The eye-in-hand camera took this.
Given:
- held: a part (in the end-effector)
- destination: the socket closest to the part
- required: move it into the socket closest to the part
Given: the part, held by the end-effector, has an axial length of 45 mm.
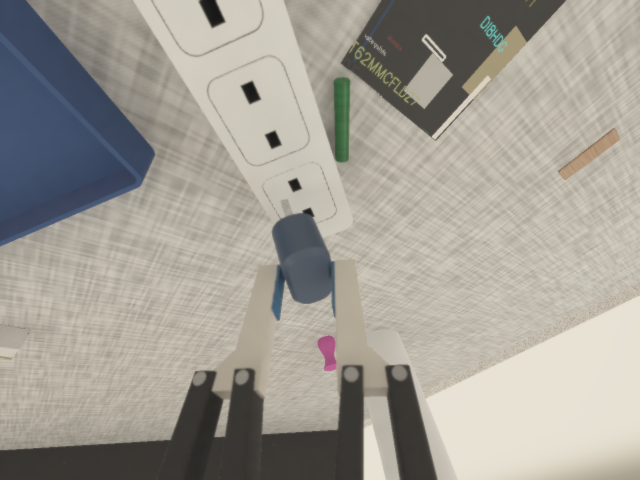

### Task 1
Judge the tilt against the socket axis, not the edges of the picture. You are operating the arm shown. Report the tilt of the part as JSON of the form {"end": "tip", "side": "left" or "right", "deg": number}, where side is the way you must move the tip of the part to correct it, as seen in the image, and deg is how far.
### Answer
{"end": "tip", "side": "right", "deg": 7}

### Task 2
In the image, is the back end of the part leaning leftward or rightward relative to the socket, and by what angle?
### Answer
Rightward, 7°

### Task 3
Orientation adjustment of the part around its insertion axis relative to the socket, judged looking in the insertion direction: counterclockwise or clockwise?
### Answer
counterclockwise

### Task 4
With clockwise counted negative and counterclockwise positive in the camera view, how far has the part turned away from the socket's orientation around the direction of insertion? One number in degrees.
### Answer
-10°

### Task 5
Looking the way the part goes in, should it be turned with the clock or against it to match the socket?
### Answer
Against it

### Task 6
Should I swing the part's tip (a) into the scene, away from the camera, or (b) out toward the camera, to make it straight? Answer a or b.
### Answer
a

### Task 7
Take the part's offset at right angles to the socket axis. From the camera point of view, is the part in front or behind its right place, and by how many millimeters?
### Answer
Behind, 5.1 mm

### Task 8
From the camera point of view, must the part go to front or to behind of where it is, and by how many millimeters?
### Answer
To front, 5.1 mm

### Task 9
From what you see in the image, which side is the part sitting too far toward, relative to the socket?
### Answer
The left

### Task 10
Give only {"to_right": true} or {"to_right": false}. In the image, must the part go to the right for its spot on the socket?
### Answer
{"to_right": true}

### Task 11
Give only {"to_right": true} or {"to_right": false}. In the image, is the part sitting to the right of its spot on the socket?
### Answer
{"to_right": false}
